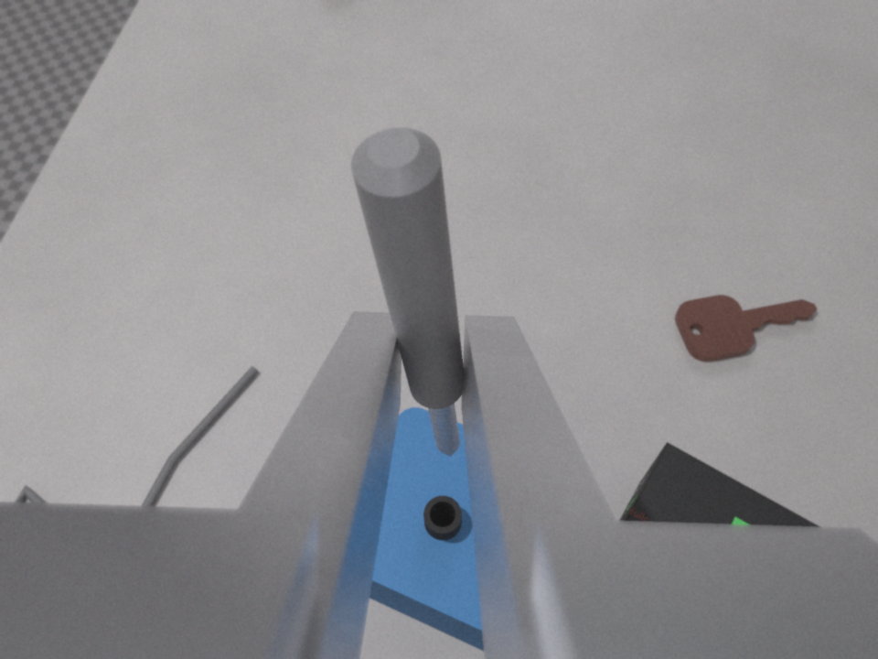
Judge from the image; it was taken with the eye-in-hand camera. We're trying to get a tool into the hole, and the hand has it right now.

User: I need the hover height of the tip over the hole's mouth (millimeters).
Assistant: 18 mm
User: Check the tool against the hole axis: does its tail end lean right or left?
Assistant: Left
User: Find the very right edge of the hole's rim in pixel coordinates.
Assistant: (455, 514)
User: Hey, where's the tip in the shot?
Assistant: (450, 454)
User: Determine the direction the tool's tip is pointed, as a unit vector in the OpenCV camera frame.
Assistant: [0.08, 0.48, 0.87]
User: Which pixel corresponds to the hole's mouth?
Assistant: (442, 514)
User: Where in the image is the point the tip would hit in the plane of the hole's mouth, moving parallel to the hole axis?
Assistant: (450, 483)
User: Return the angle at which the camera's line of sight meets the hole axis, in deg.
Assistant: 16°
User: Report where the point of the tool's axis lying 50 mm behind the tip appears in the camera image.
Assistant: (429, 343)
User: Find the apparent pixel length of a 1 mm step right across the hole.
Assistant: 4.4
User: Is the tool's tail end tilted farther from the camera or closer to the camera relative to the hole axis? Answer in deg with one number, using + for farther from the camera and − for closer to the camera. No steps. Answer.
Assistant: -1
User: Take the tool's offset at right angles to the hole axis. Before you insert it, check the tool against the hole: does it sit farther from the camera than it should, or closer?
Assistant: Farther
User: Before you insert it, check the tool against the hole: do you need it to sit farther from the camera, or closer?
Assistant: Closer
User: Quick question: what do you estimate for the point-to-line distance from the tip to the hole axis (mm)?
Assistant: 7 mm
